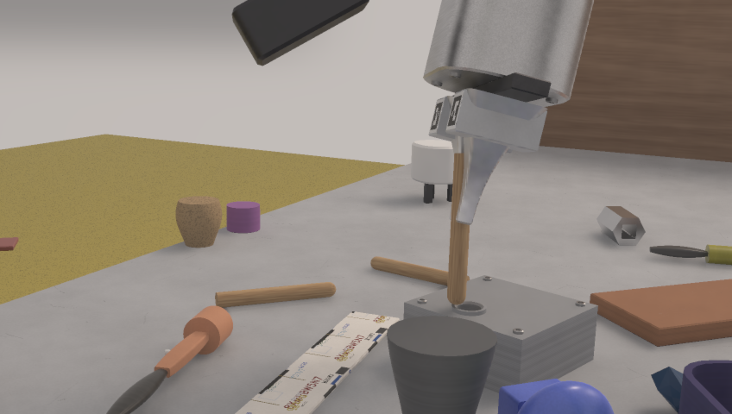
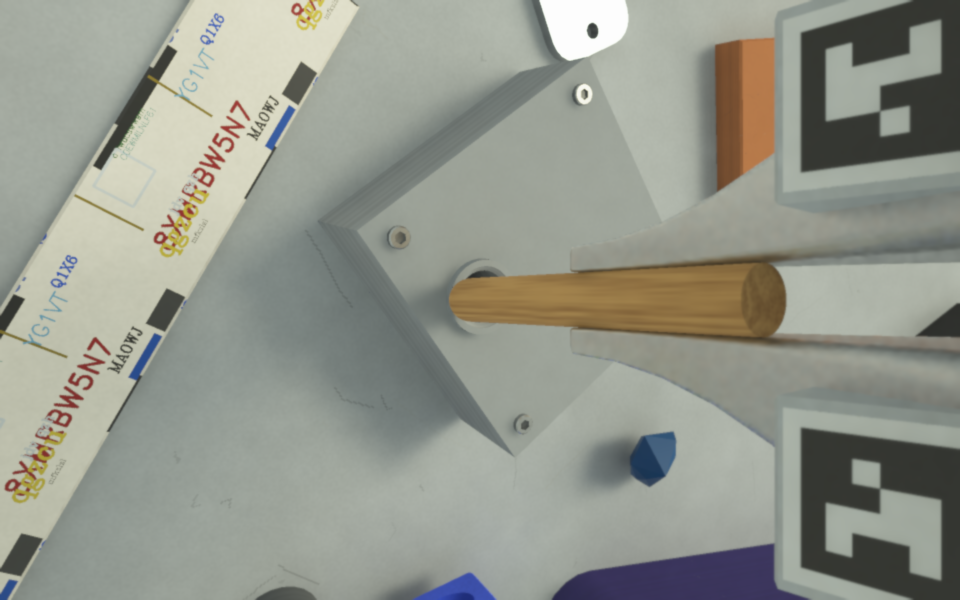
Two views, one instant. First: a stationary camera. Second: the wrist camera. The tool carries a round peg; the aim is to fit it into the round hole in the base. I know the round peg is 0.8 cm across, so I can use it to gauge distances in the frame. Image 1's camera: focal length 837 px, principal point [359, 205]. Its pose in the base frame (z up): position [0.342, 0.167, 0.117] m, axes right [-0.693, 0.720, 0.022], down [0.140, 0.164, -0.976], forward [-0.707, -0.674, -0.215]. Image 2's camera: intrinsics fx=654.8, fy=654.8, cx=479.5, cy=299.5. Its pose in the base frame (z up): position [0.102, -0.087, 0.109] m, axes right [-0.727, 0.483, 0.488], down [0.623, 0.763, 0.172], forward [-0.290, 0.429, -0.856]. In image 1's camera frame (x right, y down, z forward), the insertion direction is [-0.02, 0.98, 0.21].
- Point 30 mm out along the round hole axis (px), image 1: [472, 237]
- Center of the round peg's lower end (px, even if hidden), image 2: [459, 300]
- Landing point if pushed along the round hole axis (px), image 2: [457, 299]
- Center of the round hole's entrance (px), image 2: [484, 297]
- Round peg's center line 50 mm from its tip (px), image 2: [663, 300]
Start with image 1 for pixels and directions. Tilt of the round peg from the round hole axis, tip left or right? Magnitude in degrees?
0°
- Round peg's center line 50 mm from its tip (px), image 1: [462, 186]
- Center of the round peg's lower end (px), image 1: [456, 304]
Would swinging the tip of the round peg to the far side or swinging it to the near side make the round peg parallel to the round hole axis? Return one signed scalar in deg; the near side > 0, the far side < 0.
-10
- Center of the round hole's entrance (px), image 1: [469, 305]
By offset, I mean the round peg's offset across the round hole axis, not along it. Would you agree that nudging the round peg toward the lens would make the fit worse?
Yes
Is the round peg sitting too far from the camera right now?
No
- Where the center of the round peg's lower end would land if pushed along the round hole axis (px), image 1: [455, 306]
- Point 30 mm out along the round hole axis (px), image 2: [579, 329]
